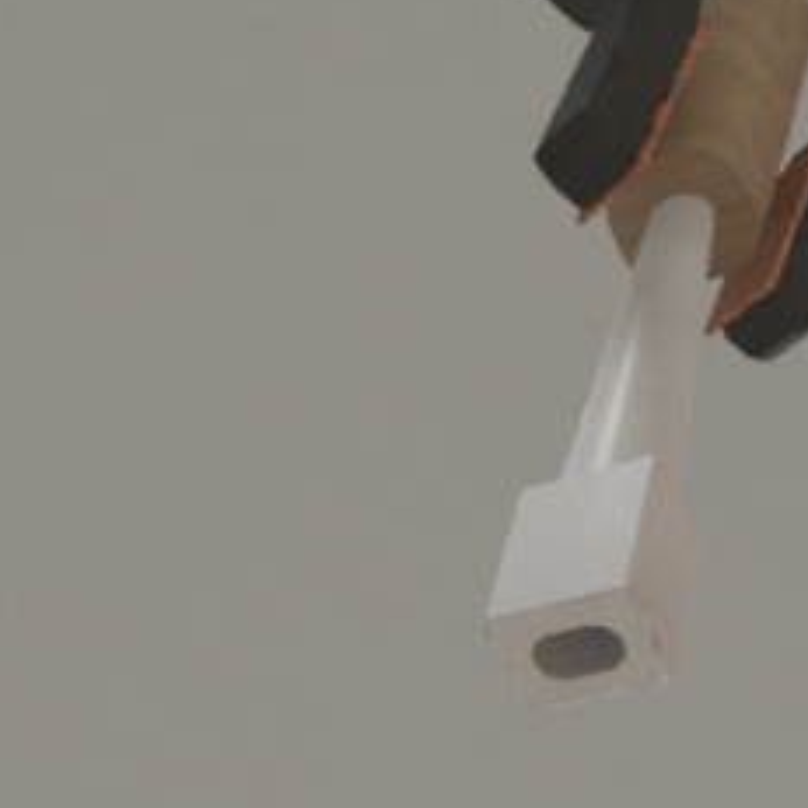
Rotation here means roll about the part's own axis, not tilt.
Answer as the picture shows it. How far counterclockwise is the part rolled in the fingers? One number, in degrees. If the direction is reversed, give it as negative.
-26

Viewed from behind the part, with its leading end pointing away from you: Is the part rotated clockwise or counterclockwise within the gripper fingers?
Counterclockwise
